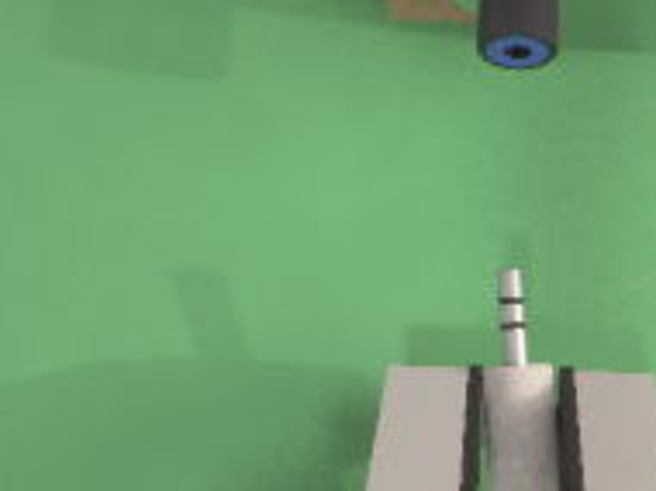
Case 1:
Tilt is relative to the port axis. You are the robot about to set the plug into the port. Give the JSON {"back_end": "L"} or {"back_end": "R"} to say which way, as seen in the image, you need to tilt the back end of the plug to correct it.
{"back_end": "L"}
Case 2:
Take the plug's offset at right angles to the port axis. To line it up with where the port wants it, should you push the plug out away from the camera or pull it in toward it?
Pull in
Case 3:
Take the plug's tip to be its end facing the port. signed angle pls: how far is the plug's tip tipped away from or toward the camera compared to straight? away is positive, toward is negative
-8.1°
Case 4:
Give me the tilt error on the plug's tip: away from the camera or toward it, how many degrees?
Toward the camera, 8.1°
